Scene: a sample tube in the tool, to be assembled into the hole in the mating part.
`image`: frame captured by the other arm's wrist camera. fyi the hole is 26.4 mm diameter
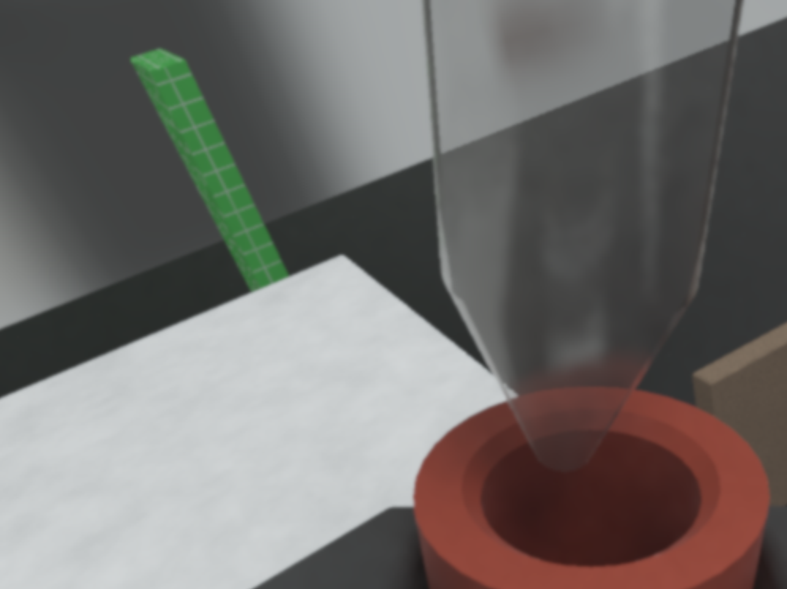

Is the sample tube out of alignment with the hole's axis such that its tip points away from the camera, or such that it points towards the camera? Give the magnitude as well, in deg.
away, 1°

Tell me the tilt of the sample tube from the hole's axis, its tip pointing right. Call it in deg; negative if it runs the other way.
-3

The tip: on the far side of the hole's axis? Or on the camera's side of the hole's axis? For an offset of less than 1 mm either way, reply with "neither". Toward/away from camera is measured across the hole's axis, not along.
far side

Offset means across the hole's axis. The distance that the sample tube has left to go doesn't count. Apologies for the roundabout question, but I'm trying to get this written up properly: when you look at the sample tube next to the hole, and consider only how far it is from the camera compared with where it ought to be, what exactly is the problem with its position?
It's too far from the camera

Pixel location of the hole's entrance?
[591, 478]

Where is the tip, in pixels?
[563, 454]

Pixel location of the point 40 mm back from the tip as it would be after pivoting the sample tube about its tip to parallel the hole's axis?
[552, 69]

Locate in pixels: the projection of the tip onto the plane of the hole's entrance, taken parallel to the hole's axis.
[563, 464]

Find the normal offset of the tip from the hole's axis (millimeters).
4.3 mm
